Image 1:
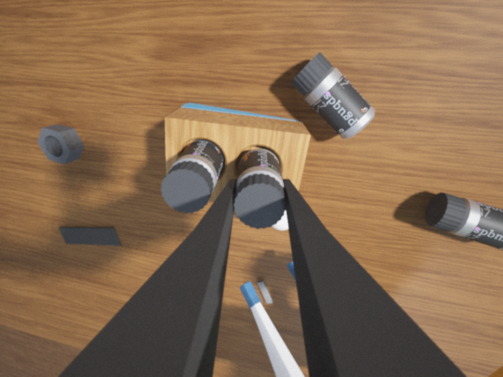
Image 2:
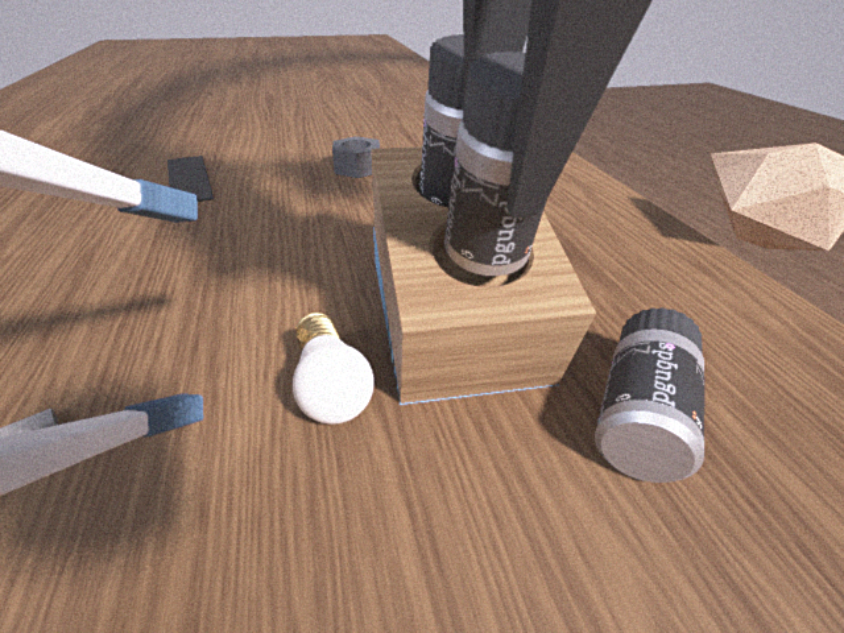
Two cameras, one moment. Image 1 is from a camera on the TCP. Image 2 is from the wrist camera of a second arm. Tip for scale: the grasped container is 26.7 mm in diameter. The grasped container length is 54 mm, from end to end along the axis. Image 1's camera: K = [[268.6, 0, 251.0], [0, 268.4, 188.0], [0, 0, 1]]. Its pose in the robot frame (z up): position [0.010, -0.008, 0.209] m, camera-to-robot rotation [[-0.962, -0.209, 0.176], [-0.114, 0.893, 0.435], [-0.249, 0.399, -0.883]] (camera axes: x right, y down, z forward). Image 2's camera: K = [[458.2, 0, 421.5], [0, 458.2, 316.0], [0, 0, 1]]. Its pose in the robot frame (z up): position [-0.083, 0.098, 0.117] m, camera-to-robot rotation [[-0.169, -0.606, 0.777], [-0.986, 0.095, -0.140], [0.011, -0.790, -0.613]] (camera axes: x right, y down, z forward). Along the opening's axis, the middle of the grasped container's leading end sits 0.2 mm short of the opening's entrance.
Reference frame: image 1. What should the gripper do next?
It's lined up and straight, so guide it straight in.
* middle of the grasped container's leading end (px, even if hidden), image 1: (259, 167)
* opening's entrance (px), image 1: (257, 168)
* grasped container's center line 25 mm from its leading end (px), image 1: (259, 182)
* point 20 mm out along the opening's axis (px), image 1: (257, 180)
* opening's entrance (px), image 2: (481, 248)
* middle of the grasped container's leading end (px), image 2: (485, 249)
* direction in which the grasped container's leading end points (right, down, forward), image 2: [-0.05, 0.63, 0.78]
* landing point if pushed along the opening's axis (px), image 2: (485, 250)
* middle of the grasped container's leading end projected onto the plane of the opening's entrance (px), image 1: (259, 166)
